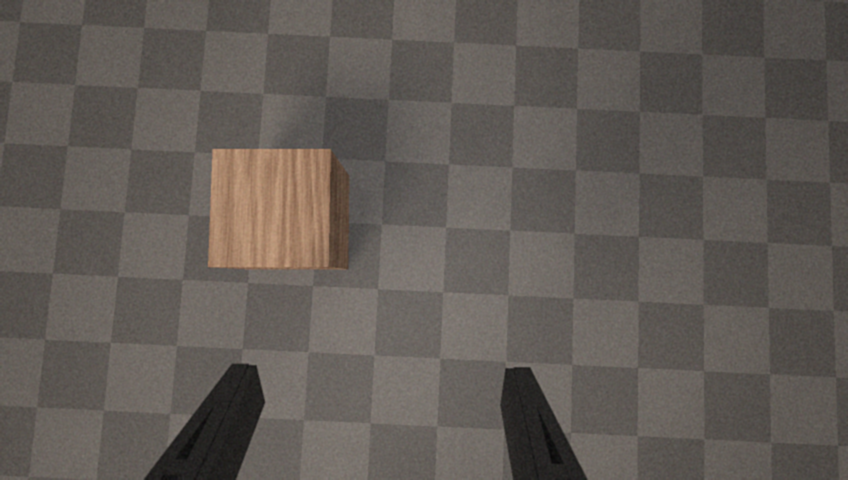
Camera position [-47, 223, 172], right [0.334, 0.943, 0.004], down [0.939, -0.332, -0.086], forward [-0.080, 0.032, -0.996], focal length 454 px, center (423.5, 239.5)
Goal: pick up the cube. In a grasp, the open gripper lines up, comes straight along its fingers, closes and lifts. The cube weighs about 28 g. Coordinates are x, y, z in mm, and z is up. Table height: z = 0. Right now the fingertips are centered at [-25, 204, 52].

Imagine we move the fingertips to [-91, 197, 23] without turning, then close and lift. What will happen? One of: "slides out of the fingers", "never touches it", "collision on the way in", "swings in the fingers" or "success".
success

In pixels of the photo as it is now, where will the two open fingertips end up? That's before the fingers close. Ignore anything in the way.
[212, 176] and [398, 179]

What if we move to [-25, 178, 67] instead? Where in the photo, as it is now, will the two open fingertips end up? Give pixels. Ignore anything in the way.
[126, 438] and [403, 441]

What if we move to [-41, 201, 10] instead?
[282, 315] and [459, 317]

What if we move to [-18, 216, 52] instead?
[317, 393] and [557, 396]

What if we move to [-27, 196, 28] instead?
[263, 367] and [463, 370]

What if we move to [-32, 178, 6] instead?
[232, 360] and [405, 362]

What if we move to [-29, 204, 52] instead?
[258, 367] and [498, 370]

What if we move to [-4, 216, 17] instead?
[353, 407] and [539, 409]
